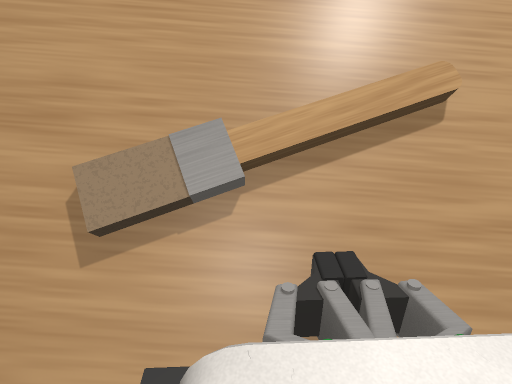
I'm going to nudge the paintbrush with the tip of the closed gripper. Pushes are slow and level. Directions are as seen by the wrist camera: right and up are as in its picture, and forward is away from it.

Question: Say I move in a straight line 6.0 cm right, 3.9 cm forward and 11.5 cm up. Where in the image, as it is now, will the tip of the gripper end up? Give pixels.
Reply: (423, 43)

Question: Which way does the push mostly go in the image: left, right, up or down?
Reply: up

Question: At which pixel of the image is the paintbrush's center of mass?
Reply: (258, 143)

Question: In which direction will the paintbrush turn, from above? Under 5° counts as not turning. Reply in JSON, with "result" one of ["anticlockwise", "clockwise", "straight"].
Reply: {"result": "anticlockwise"}
